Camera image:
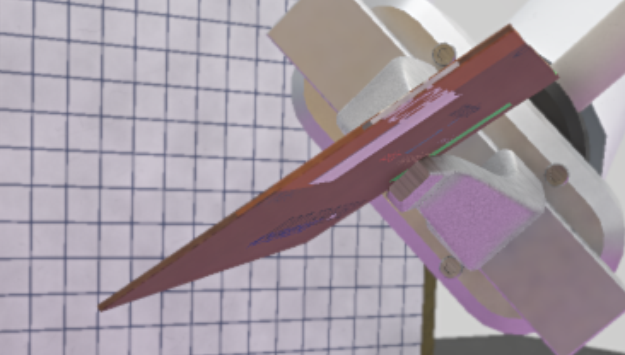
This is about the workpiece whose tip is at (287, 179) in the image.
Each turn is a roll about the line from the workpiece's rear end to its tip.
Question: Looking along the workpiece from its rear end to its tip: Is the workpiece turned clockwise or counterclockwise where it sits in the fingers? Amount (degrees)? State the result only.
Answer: Counterclockwise, 10 degrees

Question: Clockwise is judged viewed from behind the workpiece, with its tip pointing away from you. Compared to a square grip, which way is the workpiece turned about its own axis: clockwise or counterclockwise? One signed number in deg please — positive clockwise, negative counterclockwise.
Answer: -10

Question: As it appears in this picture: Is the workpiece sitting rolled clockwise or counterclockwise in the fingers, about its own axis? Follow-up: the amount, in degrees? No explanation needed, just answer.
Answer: Clockwise, 10 degrees
